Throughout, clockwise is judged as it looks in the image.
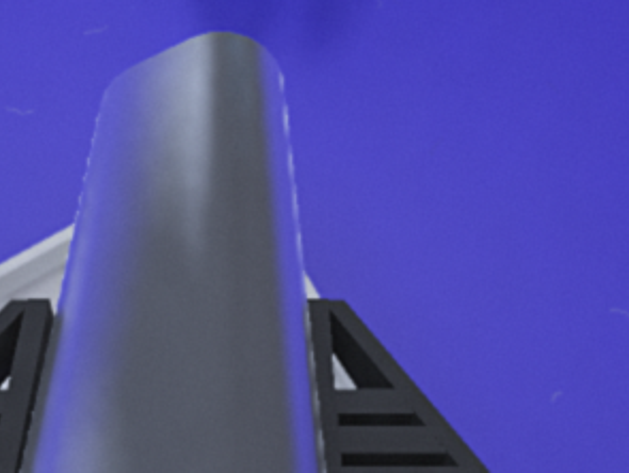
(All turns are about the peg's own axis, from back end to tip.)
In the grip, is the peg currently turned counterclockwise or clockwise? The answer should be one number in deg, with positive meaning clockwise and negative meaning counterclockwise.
-27
